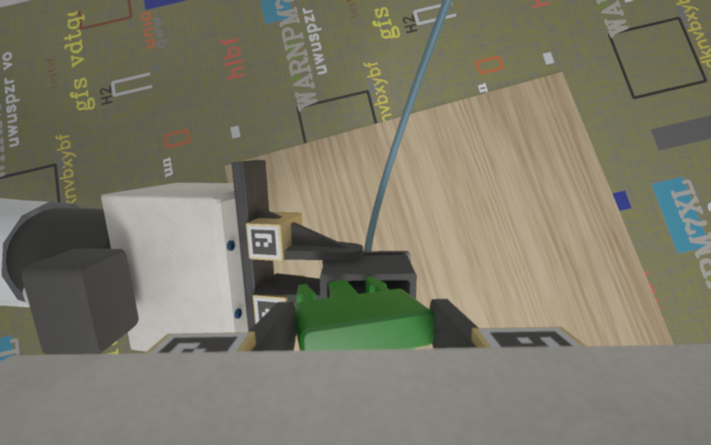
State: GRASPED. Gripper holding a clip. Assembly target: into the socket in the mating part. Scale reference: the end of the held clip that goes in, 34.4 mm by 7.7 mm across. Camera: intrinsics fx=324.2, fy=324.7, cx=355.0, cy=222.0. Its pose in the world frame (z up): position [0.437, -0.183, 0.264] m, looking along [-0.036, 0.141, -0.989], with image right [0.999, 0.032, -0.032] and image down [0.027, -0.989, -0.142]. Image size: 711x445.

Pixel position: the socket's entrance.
[368, 290]
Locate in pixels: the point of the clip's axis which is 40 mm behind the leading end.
[366, 329]
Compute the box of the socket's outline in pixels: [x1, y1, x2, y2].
[326, 279, 410, 300]
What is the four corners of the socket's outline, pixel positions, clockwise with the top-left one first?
[326, 280], [410, 279], [409, 299], [327, 300]
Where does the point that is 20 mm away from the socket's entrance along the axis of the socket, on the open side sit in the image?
[370, 313]
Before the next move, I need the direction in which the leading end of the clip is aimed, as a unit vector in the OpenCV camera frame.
[-0.26, -0.09, 0.96]
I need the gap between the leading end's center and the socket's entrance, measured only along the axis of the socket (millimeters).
7.4 mm
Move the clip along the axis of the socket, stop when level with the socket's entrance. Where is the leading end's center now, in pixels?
[338, 282]
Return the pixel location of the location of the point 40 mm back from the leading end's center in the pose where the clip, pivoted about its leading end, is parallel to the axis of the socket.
[329, 350]
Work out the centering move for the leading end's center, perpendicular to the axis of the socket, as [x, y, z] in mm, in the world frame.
[12.8, -3.0, -1.7]
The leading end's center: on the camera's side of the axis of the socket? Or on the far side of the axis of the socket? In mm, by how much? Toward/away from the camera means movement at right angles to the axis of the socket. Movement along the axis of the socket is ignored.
camera's side, 3.3 mm
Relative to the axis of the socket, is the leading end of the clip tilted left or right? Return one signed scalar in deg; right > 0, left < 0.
-15
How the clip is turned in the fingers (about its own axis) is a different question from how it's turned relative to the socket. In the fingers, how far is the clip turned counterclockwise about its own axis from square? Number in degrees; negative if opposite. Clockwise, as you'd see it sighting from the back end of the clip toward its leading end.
1
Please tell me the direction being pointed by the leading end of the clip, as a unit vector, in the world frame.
[-0.30, 0.21, -0.93]
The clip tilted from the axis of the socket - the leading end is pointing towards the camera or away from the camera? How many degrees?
away, 9°
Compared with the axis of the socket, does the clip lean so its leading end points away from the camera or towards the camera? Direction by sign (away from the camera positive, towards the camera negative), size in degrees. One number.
9
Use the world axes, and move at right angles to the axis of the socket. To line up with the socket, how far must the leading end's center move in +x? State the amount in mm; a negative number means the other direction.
12.8
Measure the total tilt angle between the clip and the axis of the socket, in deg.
17°
